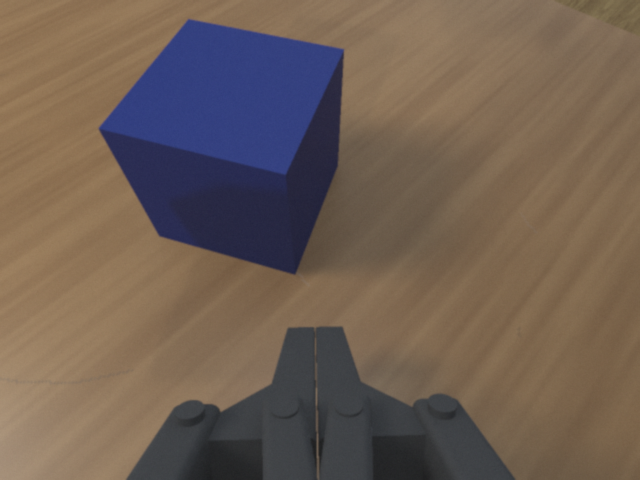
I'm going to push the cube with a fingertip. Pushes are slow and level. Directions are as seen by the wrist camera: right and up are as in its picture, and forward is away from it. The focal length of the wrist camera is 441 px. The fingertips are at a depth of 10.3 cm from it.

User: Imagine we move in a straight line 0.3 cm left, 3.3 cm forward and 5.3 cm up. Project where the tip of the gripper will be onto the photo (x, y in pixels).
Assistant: [306, 159]

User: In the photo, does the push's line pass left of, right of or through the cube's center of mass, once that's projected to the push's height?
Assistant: Right of it

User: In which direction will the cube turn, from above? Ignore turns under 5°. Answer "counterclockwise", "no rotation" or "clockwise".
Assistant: counterclockwise
